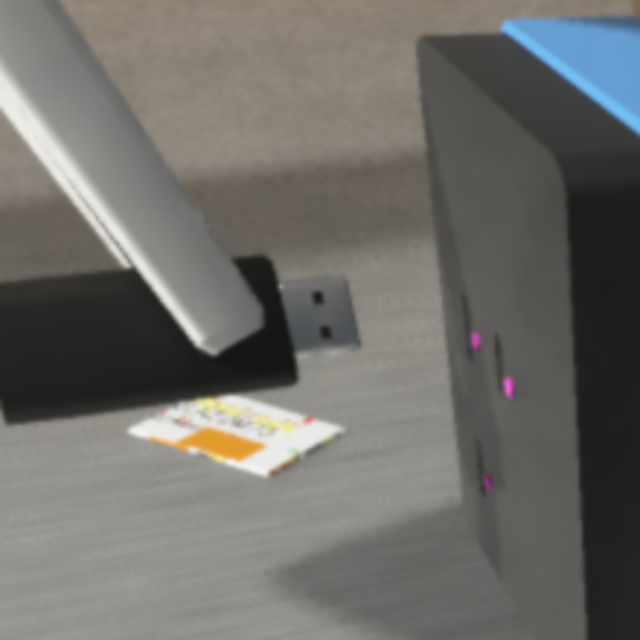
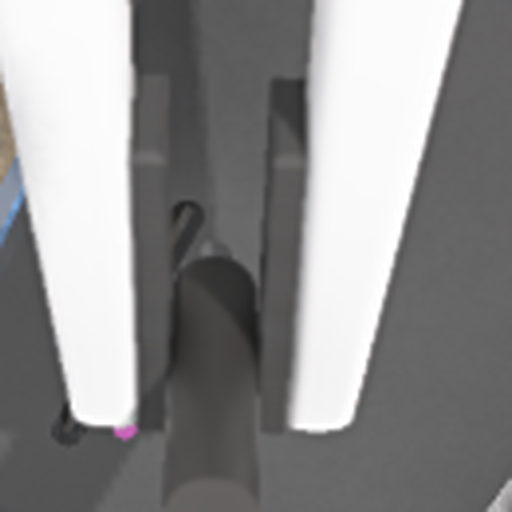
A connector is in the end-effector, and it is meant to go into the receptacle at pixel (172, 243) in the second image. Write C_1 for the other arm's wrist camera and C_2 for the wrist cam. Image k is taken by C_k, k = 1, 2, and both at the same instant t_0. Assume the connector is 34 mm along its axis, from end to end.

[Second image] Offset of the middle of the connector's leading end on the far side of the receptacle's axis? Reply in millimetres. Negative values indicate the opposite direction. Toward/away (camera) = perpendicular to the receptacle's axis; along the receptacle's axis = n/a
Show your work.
The second image: tip at (214, 288), receptacle at (172, 243)
The first image: tip at (352, 312), receptacle at (467, 327)
Let g be the gap along the axis, d the offset away from the second image's camera, and s the offset to the right in the second image
s ≈ 3.4 mm
In the second image it looks 3.1 mm out along the axis: 0.48 g + 0.88 d - 0.02 s = 3.1
In the first image it looks 11.6 mm out along the axis: 0.98 g - 0.22 s = 11.6
Solving: g = 12.6 mm, d = -3.3 mm
Final answer: -3.3

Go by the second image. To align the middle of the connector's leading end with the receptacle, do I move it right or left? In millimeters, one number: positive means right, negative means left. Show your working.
Tip at (214, 288), receptacle at (172, 243)
Gap along the axis ≈ 12.7 mm
Pushed straight in, it lands at (215, 210)
Its miss has a component of 42.0 px right
Scale that way ≈ 12.21 px/mm
Offset = 42.0 / 12.21 = 3.4 mm
Final answer: -3.4

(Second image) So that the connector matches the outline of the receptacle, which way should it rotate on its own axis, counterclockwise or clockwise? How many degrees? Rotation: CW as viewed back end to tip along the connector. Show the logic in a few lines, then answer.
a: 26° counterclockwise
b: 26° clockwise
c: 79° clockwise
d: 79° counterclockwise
Across its tip, its midline runs from (197, 287) to (230, 288)
Matched to the receptacle, that would run from (199, 281) to (228, 294)
So it's rolled about 26° counterclockwise
Final answer: b

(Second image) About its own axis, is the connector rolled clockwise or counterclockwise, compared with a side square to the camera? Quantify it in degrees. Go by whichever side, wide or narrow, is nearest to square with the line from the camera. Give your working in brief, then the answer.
Across its tip, its midline runs from (197, 287) to (230, 288)
Square to the camera, that would run from (197, 287) to (230, 288)
So it's rolled about 0°
Final answer: 0°
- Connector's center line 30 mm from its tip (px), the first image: (39, 350)
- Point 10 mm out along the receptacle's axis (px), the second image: (169, 305)
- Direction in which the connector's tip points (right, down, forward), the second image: [-0.02, -0.60, 0.80]
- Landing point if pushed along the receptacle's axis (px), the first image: (468, 297)

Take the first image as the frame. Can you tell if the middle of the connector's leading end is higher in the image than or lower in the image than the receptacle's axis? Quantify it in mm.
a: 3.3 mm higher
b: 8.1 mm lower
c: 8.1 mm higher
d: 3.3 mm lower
a

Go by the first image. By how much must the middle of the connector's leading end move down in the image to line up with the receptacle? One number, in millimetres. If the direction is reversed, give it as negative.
+3.3

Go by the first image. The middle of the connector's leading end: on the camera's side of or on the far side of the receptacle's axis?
Camera's side

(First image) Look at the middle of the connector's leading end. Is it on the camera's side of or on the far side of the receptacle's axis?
Camera's side
